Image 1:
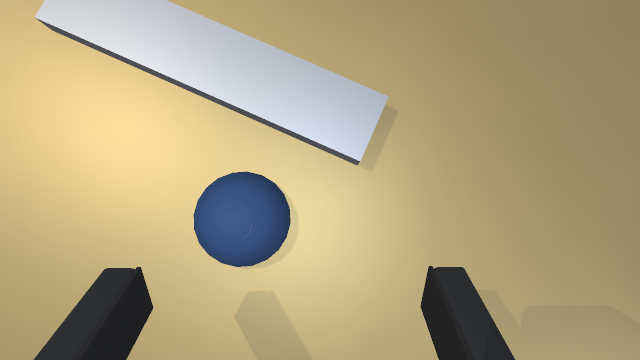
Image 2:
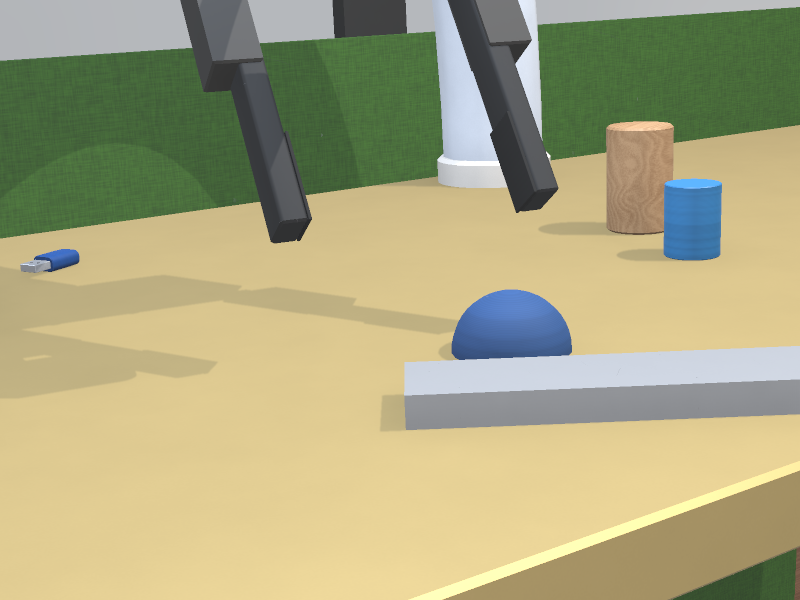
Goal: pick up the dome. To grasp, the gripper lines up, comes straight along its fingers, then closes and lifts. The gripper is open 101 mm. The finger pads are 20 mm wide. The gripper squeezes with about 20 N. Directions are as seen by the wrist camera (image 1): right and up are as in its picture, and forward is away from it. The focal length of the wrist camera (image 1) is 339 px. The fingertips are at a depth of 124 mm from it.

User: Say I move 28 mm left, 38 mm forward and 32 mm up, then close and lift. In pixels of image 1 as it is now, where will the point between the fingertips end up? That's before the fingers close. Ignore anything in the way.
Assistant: (236, 195)

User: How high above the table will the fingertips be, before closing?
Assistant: 22 mm

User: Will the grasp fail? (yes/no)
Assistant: yes

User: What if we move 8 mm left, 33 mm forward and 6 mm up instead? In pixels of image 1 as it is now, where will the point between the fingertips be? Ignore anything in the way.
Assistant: (276, 250)

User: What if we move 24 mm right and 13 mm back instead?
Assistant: (355, 299)

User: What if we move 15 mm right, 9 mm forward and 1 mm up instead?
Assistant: (328, 278)

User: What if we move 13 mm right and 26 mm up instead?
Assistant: (323, 216)
